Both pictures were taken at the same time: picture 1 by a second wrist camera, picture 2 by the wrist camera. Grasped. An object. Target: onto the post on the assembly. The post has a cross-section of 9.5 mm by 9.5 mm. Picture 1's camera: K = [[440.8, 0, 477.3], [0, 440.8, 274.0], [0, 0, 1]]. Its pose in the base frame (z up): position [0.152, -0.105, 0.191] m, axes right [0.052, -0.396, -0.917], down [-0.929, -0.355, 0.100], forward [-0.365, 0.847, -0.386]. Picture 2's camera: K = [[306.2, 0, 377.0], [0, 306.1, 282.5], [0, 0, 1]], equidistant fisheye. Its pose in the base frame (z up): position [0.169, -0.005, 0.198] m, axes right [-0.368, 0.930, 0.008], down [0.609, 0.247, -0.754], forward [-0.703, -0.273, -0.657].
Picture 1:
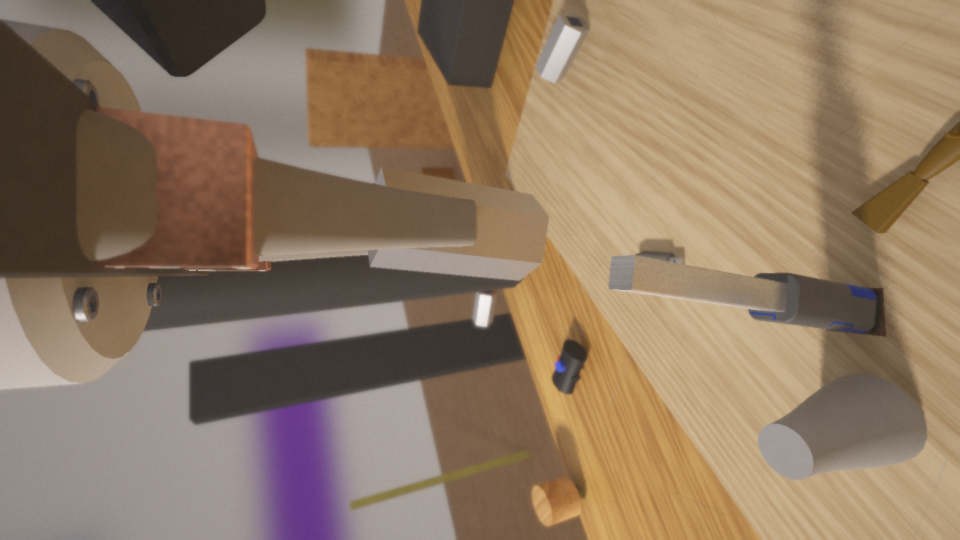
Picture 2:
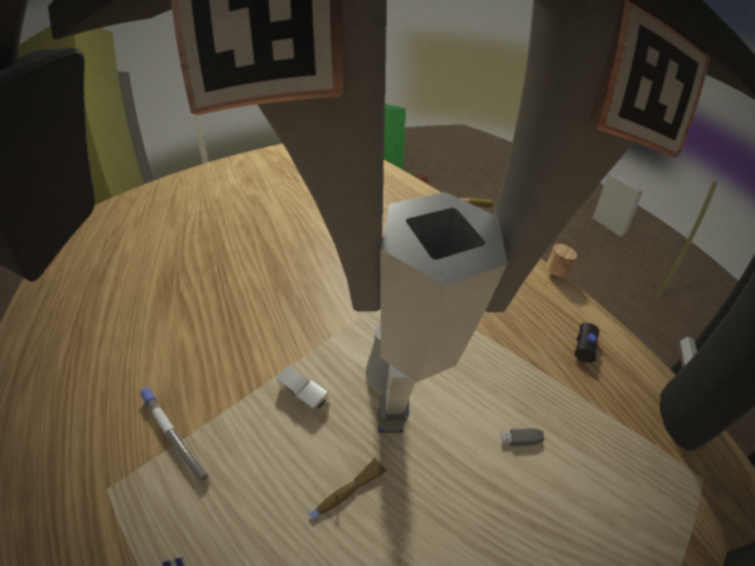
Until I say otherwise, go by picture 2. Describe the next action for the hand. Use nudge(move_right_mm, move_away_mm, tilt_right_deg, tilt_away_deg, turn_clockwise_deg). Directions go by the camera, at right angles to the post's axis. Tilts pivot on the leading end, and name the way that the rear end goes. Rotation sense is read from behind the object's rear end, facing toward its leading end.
nudge(-2.8, 4.4, 1, -2, 22)

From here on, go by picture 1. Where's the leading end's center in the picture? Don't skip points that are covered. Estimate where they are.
(526, 238)

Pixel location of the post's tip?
(621, 272)

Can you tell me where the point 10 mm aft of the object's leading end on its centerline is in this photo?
(491, 233)

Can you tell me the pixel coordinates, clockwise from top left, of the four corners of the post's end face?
(611, 256), (635, 254), (631, 290), (608, 289)

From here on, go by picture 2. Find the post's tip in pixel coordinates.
(404, 365)

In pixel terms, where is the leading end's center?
(419, 343)

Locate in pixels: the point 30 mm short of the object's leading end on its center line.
(438, 264)

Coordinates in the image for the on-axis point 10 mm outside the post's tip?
(406, 354)

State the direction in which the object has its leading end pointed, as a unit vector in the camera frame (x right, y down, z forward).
[0.01, 0.62, 0.79]

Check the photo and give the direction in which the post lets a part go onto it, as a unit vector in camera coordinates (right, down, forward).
[0.00, 0.59, 0.81]

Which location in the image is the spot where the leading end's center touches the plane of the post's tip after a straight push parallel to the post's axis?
(408, 378)

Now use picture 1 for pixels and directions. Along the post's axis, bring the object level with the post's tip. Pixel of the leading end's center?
(619, 254)
